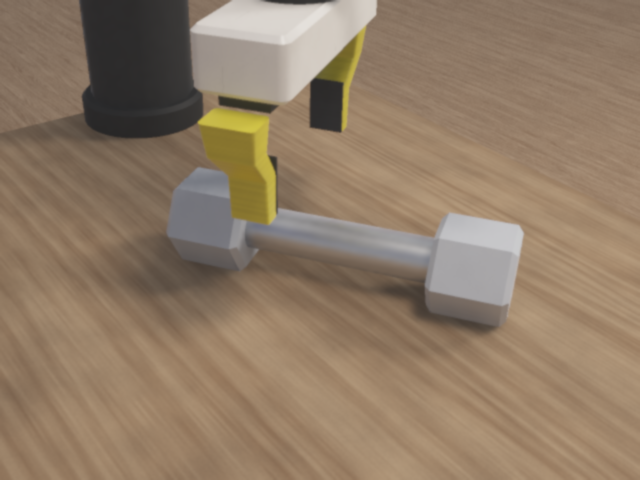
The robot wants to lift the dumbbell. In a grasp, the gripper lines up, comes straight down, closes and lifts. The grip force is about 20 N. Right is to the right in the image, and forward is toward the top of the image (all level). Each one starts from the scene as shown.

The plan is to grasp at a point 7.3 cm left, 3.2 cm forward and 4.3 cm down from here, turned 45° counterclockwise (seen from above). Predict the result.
A finger catches its edge, and pushes it aside.

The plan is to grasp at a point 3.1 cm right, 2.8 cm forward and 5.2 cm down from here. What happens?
It's held firmly, and lifts cleanly.

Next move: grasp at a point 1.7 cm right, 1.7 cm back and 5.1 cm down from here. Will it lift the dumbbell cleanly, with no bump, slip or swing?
Yes

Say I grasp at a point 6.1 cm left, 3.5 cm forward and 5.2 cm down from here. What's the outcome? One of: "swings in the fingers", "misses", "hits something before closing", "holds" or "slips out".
swings in the fingers

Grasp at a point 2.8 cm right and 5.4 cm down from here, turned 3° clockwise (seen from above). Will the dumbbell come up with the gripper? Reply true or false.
true
